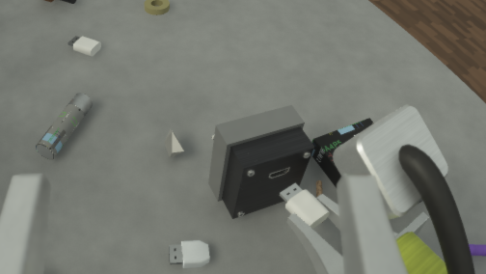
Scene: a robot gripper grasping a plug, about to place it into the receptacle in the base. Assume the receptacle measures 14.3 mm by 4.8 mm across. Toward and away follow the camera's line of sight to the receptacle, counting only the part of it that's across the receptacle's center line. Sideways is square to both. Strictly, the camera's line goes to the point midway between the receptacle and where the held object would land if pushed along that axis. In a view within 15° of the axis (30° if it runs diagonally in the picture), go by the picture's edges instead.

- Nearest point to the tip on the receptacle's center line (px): [288, 188]
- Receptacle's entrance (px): [279, 173]
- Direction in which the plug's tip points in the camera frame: [-0.57, -0.61, 0.56]
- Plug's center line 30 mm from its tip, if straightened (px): [308, 225]
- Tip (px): [286, 189]
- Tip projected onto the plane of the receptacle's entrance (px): [277, 174]
